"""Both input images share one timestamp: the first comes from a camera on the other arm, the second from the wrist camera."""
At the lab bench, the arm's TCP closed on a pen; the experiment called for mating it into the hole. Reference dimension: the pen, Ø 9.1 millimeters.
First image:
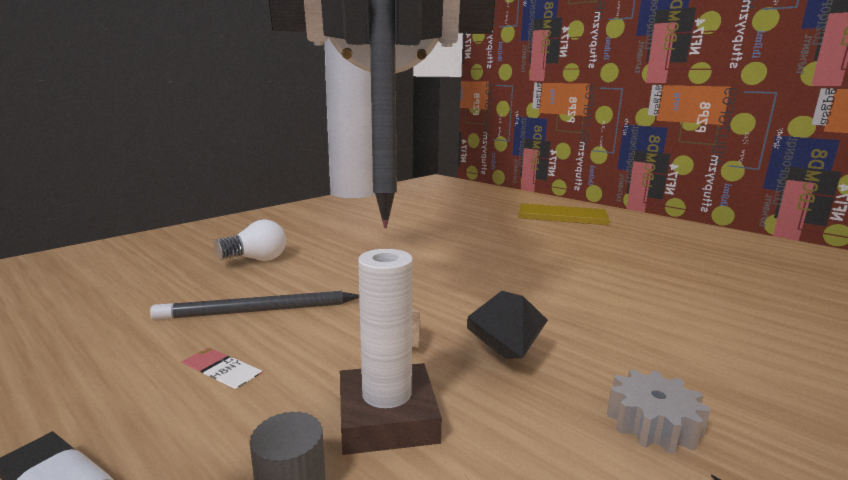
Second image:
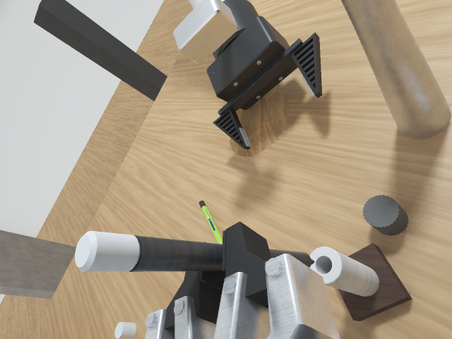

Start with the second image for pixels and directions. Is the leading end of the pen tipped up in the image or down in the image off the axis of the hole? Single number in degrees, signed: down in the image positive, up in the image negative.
-8
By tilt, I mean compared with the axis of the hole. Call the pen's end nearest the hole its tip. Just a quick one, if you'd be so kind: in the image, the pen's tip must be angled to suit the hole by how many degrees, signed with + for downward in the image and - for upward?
+8°
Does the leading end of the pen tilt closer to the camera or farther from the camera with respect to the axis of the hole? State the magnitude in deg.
farther, 7 degrees
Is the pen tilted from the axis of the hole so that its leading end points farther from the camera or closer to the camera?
farther
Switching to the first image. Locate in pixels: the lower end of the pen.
(385, 228)
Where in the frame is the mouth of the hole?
(385, 257)
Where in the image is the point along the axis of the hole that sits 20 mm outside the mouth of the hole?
(385, 207)
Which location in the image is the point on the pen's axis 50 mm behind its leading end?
(383, 93)
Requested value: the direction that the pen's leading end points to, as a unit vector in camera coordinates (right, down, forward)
[0.00, 0.99, 0.14]
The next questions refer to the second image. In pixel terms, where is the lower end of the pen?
(314, 261)
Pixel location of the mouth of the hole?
(323, 264)
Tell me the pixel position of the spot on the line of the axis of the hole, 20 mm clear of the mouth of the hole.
(306, 257)
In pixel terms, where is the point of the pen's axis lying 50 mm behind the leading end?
(266, 259)
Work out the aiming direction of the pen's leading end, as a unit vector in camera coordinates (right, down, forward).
[0.63, 0.25, 0.73]
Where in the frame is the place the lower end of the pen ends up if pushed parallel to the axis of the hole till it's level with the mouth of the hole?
(323, 265)
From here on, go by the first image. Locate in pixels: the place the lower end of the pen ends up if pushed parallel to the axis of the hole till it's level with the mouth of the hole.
(385, 257)
